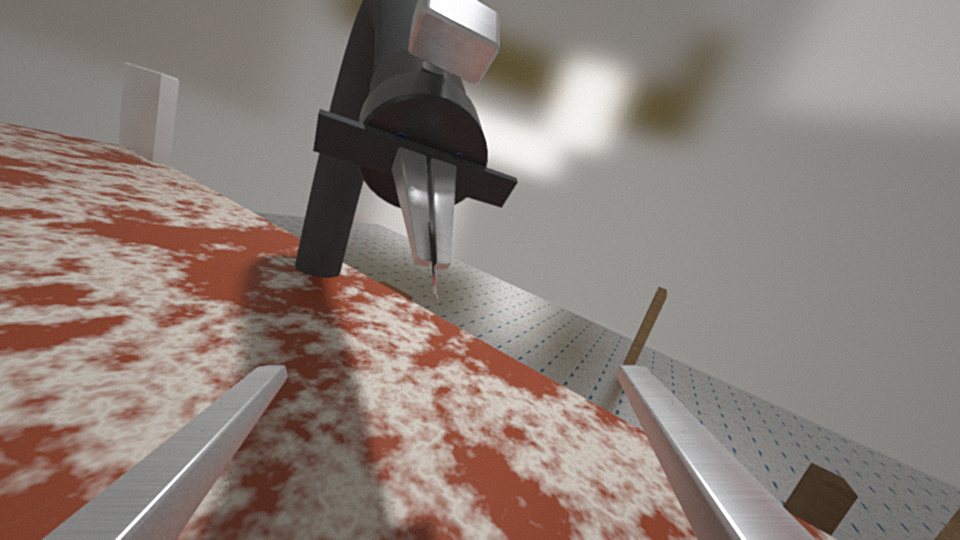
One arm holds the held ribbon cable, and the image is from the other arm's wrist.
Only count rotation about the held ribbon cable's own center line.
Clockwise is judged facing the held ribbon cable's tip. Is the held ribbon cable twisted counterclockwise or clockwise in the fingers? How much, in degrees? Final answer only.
counterclockwise, 27.4°
